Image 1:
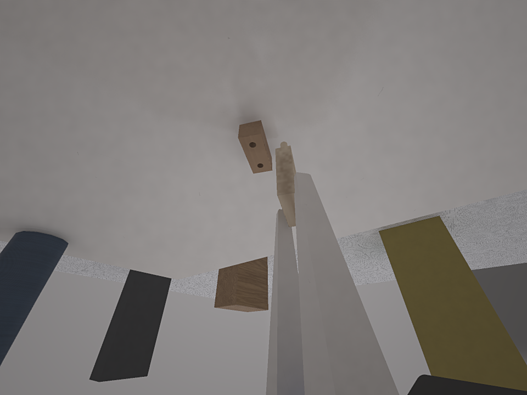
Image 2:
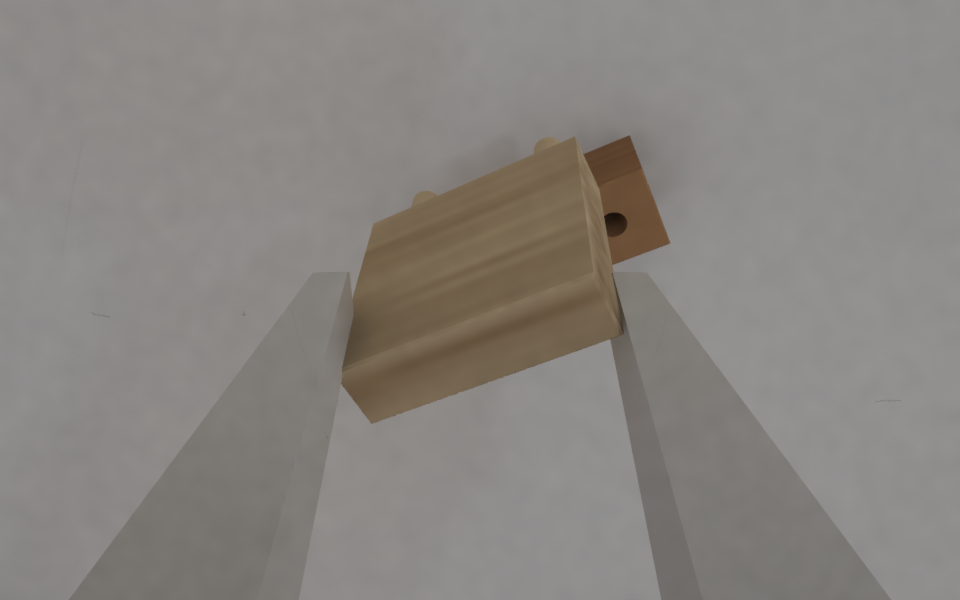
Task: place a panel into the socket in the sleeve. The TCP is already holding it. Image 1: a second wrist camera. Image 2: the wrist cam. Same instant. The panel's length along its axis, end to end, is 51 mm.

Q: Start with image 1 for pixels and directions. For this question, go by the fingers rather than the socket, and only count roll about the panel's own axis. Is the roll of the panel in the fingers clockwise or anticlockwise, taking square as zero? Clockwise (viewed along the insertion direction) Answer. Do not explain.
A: Anticlockwise
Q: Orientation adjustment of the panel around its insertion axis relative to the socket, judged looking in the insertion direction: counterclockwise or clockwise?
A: clockwise
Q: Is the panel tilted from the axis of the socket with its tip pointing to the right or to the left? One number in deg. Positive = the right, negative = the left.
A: 1
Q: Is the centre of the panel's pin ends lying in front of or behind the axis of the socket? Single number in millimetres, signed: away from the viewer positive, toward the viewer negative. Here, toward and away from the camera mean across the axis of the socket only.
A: -9
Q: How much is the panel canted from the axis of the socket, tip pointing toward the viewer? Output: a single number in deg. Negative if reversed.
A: -2
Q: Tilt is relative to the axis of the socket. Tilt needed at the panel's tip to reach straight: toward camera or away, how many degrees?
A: Toward, 2°
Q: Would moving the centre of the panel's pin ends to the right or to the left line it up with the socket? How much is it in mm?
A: 24 mm left
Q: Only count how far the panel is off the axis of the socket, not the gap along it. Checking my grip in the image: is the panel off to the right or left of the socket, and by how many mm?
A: Right, 24 mm
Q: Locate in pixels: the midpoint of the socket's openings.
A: (256, 155)
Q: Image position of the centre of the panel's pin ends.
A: (286, 156)
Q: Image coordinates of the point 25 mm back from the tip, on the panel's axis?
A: (288, 180)
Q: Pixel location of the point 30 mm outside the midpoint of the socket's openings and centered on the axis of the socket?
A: (256, 183)
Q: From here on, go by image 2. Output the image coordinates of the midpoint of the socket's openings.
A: (557, 246)
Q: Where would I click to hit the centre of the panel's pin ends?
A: (486, 176)
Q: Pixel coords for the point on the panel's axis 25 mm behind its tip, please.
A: (481, 248)
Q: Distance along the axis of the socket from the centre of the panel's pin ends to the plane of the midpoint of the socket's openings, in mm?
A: 12 mm
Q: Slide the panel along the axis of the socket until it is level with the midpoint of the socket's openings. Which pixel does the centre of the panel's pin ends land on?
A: (486, 149)
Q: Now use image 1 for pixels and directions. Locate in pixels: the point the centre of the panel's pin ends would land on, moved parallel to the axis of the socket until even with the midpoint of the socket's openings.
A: (285, 146)
